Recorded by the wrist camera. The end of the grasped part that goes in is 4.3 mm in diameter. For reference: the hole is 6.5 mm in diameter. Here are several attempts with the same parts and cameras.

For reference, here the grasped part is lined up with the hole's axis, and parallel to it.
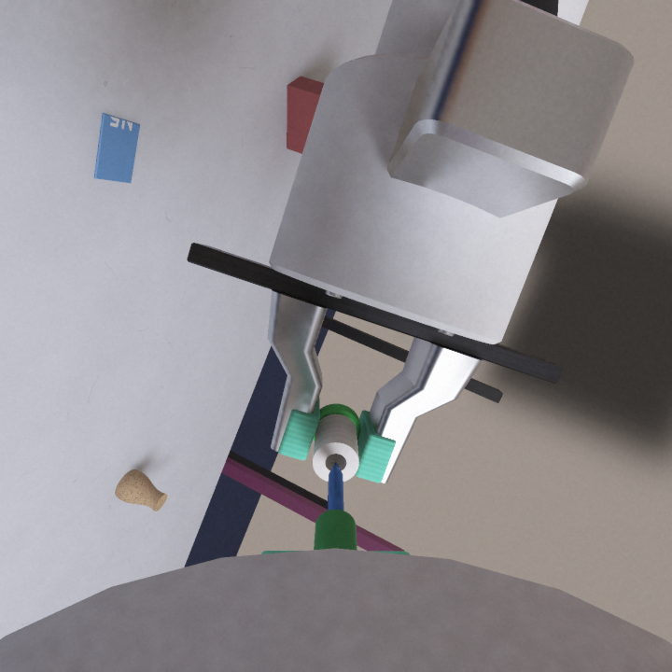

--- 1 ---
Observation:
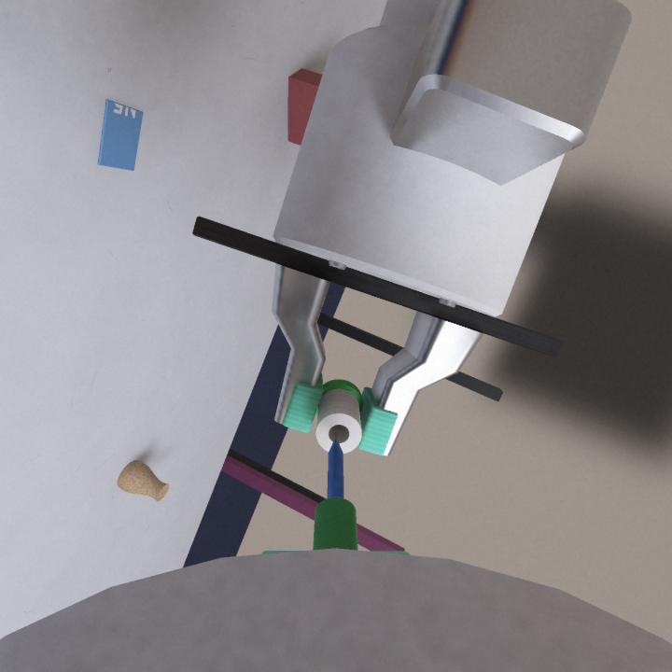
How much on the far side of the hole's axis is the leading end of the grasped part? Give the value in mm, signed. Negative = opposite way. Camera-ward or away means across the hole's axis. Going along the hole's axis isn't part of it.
-1.4

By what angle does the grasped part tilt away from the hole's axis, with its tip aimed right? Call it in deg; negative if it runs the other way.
0

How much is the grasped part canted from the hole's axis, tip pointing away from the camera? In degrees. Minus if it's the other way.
-10

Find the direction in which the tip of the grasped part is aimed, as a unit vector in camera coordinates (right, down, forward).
[0.00, -0.45, 0.89]

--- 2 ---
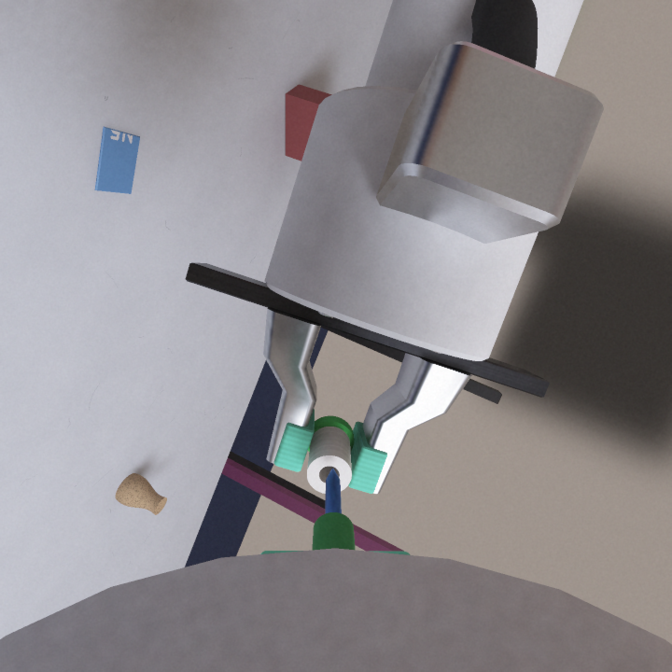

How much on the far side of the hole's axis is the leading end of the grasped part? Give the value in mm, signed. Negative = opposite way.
-4.3

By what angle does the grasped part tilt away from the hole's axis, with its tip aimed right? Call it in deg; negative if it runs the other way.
-1

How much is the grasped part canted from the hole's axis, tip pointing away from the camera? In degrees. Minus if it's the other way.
2

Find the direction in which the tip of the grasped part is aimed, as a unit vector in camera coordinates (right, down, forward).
[-0.01, -0.26, 0.97]
